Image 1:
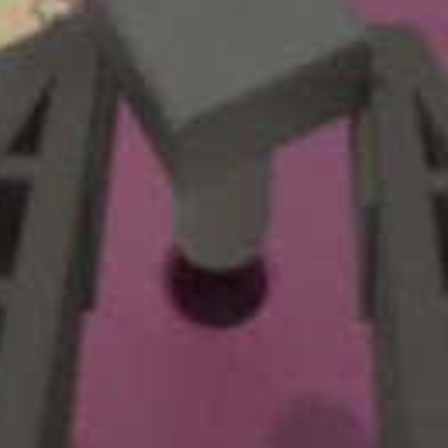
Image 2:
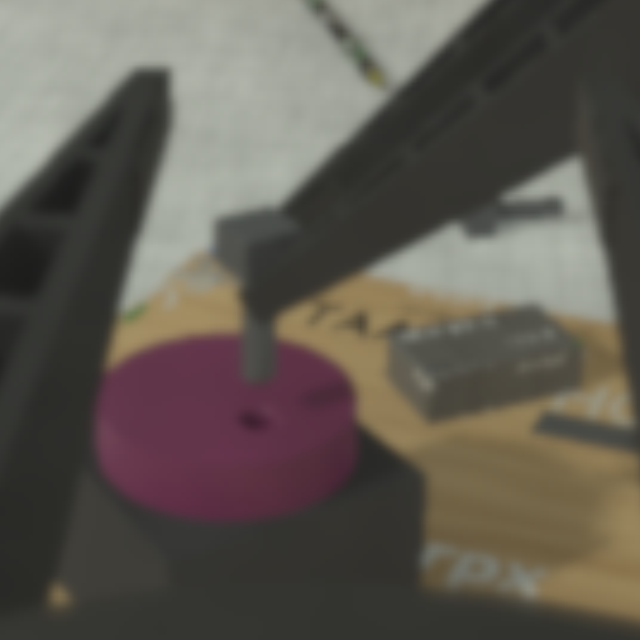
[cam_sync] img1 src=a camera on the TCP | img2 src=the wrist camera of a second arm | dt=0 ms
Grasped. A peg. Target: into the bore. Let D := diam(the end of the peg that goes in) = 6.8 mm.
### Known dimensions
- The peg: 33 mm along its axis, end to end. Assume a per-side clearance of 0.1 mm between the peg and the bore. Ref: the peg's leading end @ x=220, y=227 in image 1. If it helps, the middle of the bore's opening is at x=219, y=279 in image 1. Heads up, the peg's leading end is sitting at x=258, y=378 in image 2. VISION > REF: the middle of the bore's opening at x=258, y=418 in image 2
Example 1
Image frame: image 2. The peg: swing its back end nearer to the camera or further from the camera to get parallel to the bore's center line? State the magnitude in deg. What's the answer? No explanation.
0 degrees
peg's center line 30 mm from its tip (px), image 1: x=224, y=22
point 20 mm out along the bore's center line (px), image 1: x=222, y=158
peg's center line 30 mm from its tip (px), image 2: x=258, y=238
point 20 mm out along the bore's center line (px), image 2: x=258, y=328
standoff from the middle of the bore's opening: 9 mm
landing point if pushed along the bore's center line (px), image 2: x=258, y=418
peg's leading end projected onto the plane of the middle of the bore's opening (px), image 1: x=218, y=279
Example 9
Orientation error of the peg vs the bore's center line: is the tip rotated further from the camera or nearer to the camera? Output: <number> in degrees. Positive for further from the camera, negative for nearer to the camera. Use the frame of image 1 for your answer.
0
